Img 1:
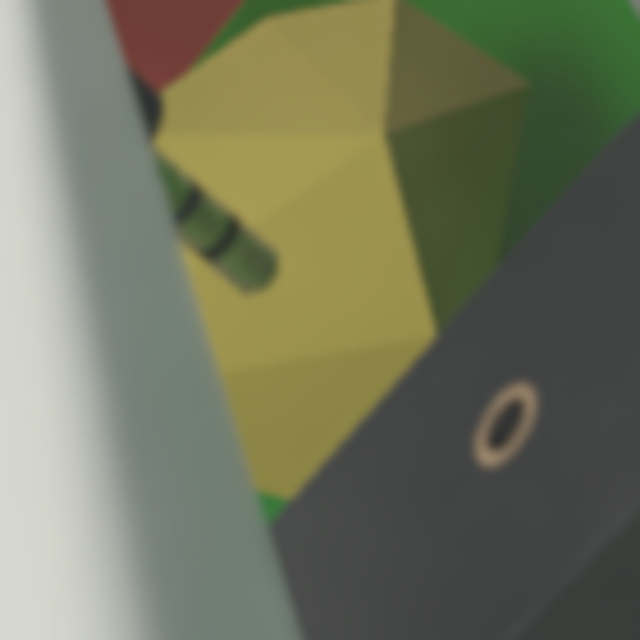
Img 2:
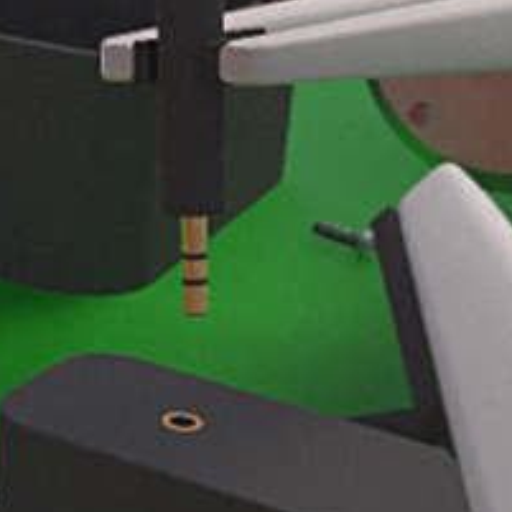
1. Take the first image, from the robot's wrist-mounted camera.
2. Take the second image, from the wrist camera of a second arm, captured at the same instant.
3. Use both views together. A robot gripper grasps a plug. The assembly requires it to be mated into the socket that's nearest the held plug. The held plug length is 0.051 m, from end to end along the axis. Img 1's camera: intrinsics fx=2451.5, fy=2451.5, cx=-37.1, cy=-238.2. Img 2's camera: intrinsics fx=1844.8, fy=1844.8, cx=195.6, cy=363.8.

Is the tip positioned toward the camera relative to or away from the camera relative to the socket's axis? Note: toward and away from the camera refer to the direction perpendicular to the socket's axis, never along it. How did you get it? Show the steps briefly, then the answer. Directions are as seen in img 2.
Img 2: tip at (195, 314), socket at (182, 421)
Img 1: tip at (264, 276), socket at (506, 425)
Let g be the gap along the axis, d the offset away from img 2's camera, and s the offset to the right in img 2
s ≈ 0.2 mm
In img 2 it looks 14.7 mm out along the axis: 0.91 g + 0.42 d = 14.7
In img 1 it looks 17.2 mm out along the axis: 0.89 g - 0.45 d - 0.01 s = 17.2
Solving: g = 17.7 mm, d = -3.3 mm
Answer: Toward
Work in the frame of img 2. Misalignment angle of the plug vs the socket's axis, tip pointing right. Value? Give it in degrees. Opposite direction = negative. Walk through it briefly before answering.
Tip at (195, 314)
30 mm back along its center line: (191, 92)
If it were straight, that would be at (217, 99)
The difference has a component of 26.9 px left
At about 7.64 px/mm, that's 26.9 / 7.64 = 3.5 mm
Its tail end leans asin(3.5 / 30) = 7° that way, so its tip points right
Answer: 7
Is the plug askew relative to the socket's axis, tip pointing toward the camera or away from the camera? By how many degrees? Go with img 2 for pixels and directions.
Toward, 10°
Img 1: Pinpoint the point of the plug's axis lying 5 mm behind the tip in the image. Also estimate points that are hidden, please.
(211, 230)
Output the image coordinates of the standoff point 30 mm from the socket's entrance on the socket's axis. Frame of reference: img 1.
(121, 179)
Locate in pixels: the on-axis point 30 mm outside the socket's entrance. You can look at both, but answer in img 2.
(203, 220)
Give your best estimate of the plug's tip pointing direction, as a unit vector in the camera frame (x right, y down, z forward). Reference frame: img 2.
[0.01, 0.97, 0.23]
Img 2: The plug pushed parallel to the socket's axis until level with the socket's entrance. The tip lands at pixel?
(182, 431)
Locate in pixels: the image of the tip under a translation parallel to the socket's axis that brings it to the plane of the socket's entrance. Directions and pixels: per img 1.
(484, 416)
